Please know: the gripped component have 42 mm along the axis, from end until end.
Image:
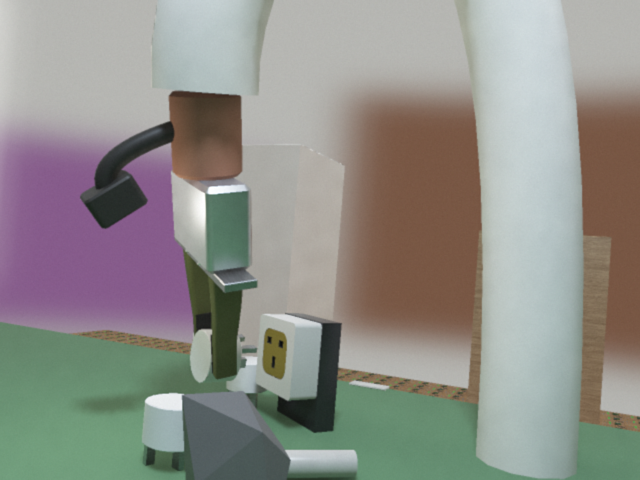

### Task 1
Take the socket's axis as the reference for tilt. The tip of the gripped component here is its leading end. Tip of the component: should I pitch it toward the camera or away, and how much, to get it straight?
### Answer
Toward, 5°
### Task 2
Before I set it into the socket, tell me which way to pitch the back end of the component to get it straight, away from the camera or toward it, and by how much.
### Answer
Away from the camera by 5°
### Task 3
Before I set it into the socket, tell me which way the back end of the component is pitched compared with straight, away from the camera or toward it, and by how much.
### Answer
Toward the camera by 5°
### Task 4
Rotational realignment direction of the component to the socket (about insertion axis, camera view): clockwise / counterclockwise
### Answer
counterclockwise
